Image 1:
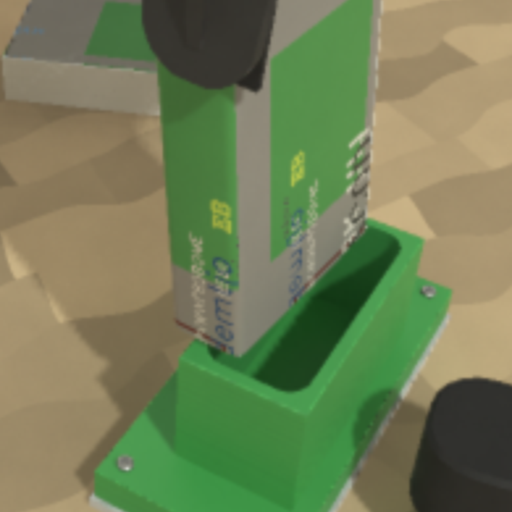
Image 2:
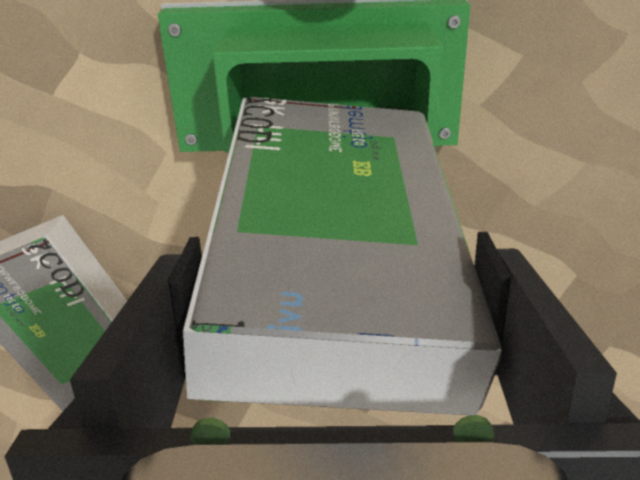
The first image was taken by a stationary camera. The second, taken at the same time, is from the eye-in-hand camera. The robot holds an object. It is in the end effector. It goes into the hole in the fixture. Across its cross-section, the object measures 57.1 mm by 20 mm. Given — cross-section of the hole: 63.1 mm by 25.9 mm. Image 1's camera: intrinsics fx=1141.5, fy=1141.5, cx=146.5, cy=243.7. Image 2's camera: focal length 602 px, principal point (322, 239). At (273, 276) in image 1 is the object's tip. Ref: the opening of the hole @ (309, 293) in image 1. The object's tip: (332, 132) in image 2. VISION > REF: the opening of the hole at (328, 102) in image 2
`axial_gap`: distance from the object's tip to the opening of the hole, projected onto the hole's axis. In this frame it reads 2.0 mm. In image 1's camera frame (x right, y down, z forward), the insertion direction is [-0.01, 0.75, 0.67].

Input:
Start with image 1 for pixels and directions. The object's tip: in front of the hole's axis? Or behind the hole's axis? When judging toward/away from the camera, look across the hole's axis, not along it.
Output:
Behind
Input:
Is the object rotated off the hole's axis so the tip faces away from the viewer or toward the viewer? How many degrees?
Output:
1 degree toward
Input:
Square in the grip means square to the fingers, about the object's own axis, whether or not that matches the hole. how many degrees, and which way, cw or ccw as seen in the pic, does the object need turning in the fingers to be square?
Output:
7° ccw
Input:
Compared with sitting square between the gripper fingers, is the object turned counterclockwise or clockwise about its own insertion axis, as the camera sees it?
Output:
Clockwise
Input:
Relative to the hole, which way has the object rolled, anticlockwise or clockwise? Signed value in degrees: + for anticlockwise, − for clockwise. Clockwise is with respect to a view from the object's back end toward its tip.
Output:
-7
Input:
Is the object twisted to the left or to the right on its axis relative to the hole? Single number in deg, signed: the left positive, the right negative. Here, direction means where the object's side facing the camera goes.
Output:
+7
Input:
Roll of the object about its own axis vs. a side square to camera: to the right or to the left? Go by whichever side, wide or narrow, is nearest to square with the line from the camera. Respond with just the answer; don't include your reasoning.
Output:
Left
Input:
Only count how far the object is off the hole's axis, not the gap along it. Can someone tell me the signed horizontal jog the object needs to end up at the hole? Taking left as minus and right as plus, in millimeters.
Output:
+9.0 mm
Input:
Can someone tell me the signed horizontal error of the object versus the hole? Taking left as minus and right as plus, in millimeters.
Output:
-9.0 mm
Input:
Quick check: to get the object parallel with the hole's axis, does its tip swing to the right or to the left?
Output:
Left
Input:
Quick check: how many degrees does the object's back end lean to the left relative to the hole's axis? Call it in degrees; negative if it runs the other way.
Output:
+5
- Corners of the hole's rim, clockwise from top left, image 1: (316, 205), (408, 240), (299, 400), (198, 353)
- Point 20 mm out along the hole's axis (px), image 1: (318, 231)
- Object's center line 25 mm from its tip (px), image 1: (274, 194)
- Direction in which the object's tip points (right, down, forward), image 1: [0.07, 0.77, 0.63]
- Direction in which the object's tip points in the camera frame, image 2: [0.00, -0.59, 0.81]
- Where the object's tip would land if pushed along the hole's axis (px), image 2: (332, 130)
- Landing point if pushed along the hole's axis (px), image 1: (273, 282)
